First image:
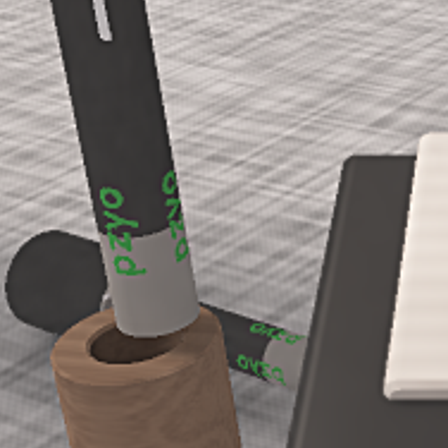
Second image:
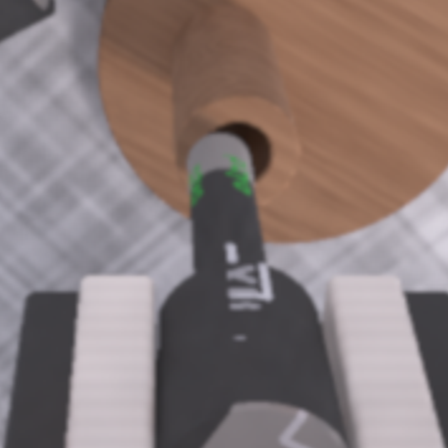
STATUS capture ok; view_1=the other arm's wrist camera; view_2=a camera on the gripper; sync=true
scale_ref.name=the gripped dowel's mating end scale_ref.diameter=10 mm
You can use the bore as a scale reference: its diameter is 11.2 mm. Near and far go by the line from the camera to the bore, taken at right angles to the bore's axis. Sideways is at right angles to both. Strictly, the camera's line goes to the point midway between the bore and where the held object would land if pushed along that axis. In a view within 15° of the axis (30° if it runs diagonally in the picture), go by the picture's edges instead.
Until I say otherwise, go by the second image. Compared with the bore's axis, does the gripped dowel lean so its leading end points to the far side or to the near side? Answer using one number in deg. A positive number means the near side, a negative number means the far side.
-0.6

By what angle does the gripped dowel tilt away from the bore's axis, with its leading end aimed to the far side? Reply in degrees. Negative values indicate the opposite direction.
+0.6
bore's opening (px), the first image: (136, 338)
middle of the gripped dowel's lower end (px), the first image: (158, 315)
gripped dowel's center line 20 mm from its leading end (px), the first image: (130, 167)
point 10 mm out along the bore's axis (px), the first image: (121, 266)
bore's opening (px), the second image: (236, 155)
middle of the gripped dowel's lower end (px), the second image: (218, 162)
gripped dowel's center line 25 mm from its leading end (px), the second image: (226, 234)
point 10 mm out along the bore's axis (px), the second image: (240, 181)
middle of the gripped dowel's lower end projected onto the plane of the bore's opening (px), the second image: (218, 156)
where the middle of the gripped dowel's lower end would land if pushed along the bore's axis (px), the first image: (161, 332)
